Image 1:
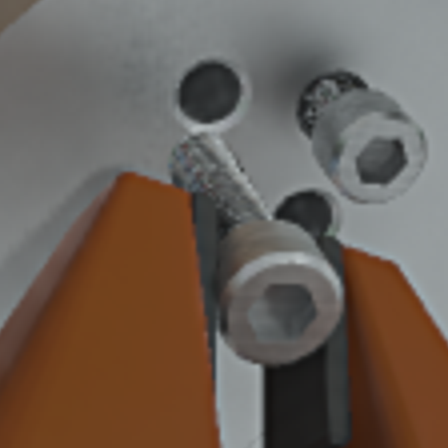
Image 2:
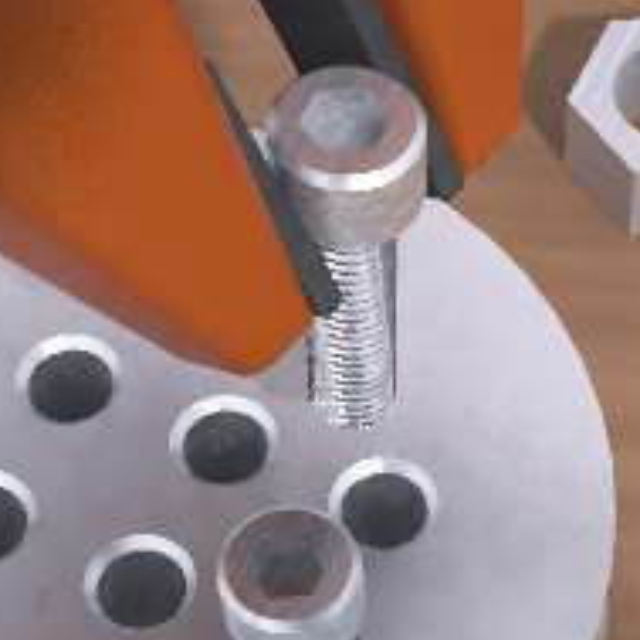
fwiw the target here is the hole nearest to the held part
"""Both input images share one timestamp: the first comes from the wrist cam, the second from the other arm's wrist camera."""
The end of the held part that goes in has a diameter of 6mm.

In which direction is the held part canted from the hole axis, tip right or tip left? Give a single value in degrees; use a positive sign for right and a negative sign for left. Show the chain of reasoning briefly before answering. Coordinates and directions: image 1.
Tip at (199, 161)
20 mm back along its center line: (257, 266)
If it were straight, that would be at (266, 273)
The difference has a component of 9.2 px left
At about 12.78 px/mm, that's 9.2 / 12.78 = 0.7 mm
Its back end leans asin(0.7 / 20) = 2° that way, so its tip points right
=> +2

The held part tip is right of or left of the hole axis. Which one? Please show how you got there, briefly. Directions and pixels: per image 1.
Tip at (199, 161), hole at (211, 96)
Gap along the axis ≈ 8.1 mm
Pushed straight in, it lands at (178, 125)
Its miss has a component of 34.2 px left
Scale that way ≈ 10.33 px/mm
Offset = 34.2 / 10.33 = 3.3 mm
=> Left

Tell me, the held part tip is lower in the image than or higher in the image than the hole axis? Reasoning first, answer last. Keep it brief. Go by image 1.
Tip at (199, 161), hole at (211, 96)
Gap along the axis ≈ 8.1 mm
Pushed straight in, it lands at (178, 125)
Its miss has a component of 24.6 px down in the image
Scale that way ≈ 9.68 px/mm
Offset = 24.6 / 9.68 = 2.5 mm
=> Lower

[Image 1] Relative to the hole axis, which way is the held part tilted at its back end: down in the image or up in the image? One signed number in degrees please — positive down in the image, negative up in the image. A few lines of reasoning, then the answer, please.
Tip at (199, 161)
20 mm back along its center line: (257, 266)
If it were straight, that would be at (266, 273)
The difference has a component of 8.5 px up in the image
At about 11.36 px/mm, that's 8.5 / 11.36 = 0.7 mm
Its back end leans asin(0.7 / 20) = 2° that way, so its tip points down in the image
=> -2
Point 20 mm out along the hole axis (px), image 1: (276, 191)
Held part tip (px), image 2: (352, 396)
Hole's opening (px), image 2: (383, 504)
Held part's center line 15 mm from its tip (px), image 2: (349, 256)
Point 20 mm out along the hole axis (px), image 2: (368, 340)
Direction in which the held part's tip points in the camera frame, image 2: [-0.06, 0.45, 0.89]
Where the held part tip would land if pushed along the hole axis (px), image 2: (359, 459)
